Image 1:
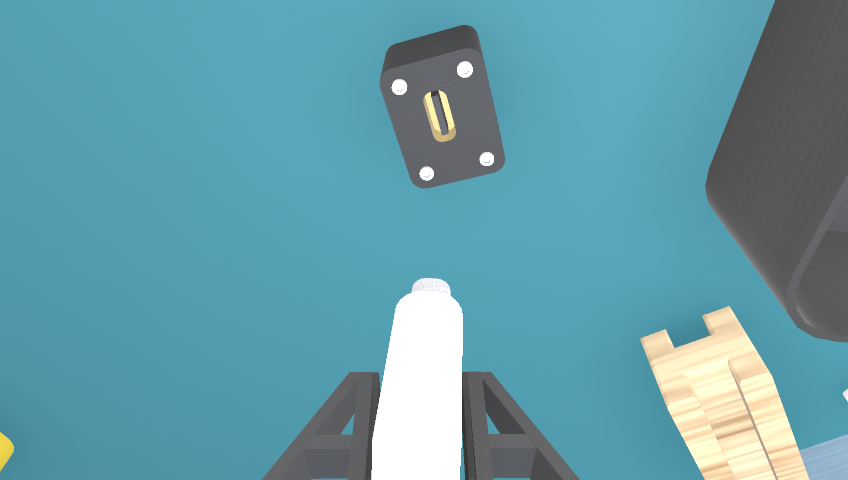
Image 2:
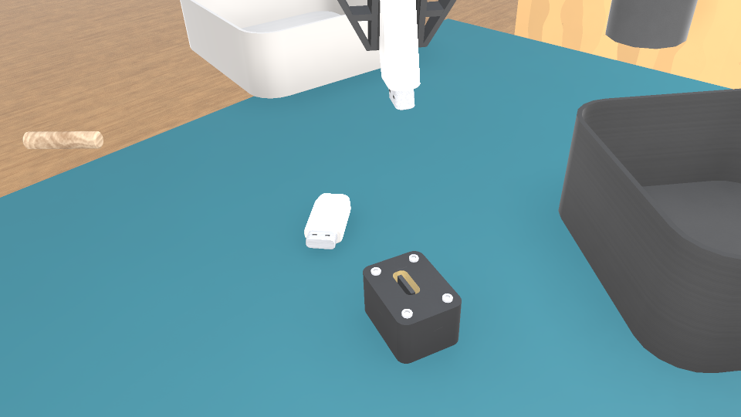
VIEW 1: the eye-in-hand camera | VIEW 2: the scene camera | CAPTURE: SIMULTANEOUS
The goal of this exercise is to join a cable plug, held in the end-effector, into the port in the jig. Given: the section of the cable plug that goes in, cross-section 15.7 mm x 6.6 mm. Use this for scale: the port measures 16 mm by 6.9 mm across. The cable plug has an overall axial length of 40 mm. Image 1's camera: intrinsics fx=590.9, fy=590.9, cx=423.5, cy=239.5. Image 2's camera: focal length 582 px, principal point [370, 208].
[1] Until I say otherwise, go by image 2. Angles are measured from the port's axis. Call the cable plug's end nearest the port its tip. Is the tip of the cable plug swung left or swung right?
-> It's swung right.
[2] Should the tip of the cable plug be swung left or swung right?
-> It should be swung left.
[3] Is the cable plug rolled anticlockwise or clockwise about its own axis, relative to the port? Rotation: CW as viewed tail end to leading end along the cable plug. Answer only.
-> Clockwise
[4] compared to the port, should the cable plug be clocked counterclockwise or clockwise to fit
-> counterclockwise
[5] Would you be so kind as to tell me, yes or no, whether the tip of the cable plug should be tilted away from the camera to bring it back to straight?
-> Yes
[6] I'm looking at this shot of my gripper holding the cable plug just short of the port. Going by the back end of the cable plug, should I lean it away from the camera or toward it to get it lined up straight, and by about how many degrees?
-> Toward the camera, 5°
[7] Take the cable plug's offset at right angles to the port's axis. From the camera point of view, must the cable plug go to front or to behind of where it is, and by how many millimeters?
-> To behind, 0.9 mm
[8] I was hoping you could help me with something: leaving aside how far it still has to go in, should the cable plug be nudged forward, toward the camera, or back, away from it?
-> back
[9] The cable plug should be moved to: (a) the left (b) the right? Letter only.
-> b
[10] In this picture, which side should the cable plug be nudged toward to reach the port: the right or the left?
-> It should be nudged toward the right.
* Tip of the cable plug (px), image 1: [430, 315]
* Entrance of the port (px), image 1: [439, 116]
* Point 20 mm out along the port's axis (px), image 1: [440, 147]
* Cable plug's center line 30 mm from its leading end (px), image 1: [418, 451]
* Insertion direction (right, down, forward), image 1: [0.02, -0.57, 0.82]
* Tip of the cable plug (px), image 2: [401, 102]
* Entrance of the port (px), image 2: [406, 282]
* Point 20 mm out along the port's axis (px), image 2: [406, 246]
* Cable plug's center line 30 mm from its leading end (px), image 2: [395, 12]
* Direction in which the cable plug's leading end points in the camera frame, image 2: [0.09, 0.86, 0.50]
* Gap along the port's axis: 85.1 mm
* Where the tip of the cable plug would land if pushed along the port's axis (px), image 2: [401, 283]
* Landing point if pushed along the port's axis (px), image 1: [433, 118]
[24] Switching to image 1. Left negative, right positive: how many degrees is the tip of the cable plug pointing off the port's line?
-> 3°
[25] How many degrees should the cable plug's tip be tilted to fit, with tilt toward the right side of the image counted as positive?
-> -3°
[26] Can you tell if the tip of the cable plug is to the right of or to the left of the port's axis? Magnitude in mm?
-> Left, 2.0 mm
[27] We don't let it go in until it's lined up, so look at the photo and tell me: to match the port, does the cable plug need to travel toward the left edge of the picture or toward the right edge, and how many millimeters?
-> Toward the right edge, 2.0 mm
